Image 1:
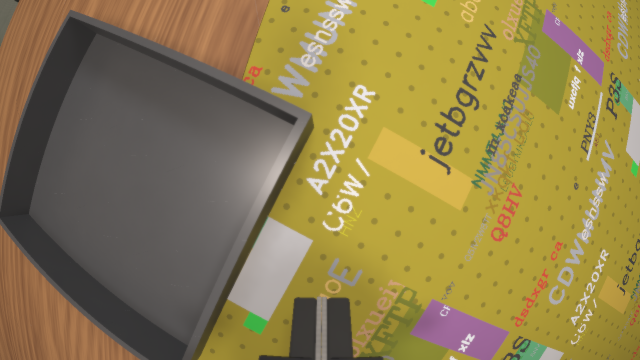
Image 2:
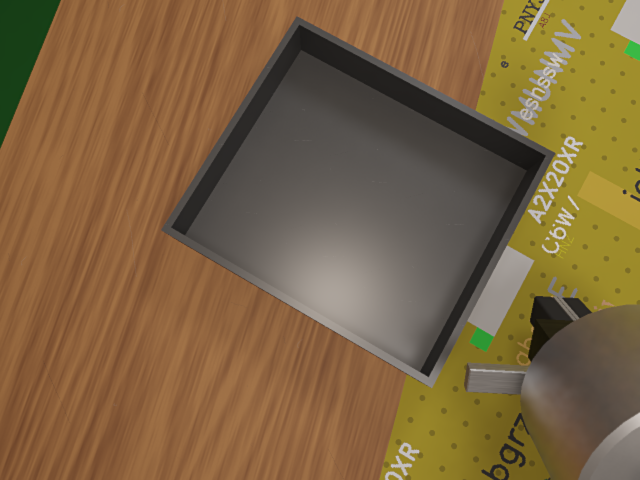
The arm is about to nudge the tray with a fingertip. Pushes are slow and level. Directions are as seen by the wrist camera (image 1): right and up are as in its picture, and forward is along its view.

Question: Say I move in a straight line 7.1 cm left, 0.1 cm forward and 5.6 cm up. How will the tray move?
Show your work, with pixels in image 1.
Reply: The push goes from [321, 307] to [174, 187].
In image 1, it goes mostly left.
The center of mass is at [117, 180]. Projected to the push's height, it's at [112, 180].
The push's line passes above the center of mass.
Pushing left, above the center of mass, turns it counterclockwise.
Answer: It slides, and turns counterclockwise by about 5° (seen from above).
